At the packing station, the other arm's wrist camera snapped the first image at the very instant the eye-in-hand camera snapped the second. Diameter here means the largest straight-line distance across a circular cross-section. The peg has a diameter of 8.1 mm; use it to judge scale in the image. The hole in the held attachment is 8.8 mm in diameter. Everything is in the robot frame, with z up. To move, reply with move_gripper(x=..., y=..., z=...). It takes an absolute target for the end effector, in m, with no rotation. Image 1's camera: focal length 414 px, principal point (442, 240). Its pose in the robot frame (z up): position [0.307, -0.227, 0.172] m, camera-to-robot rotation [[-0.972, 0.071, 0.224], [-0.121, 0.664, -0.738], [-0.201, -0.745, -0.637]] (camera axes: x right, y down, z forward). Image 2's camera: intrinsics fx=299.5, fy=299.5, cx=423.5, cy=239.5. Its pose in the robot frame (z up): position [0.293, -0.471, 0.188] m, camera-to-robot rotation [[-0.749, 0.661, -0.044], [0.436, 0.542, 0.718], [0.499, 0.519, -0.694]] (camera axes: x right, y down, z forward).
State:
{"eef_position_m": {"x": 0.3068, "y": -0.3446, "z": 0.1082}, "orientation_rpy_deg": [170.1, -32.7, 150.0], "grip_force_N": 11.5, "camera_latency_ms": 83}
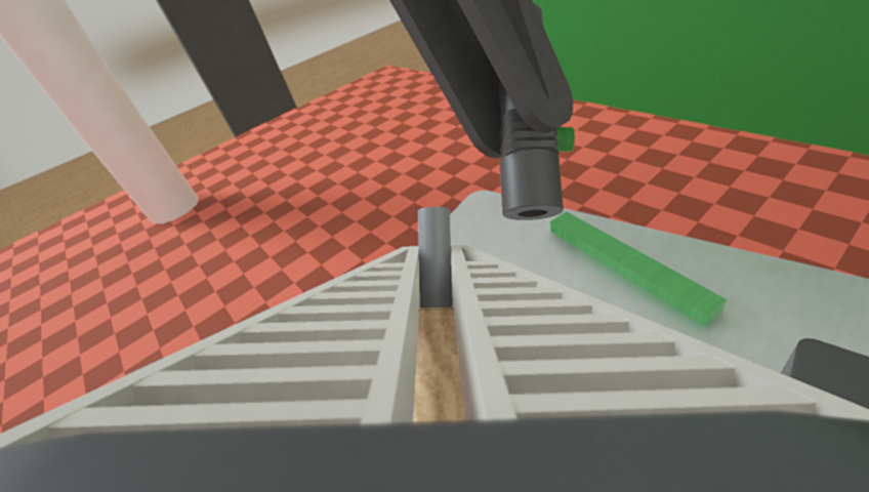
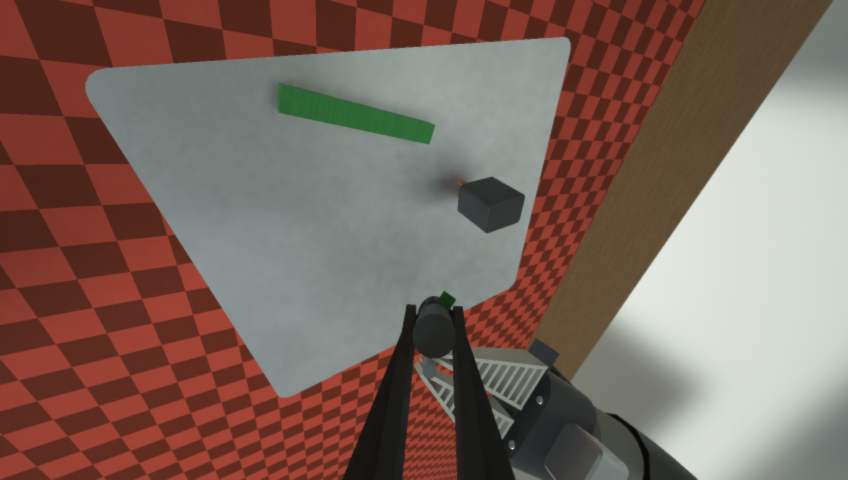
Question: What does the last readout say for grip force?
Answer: 11.5 N
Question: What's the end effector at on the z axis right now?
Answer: 0.1082 m
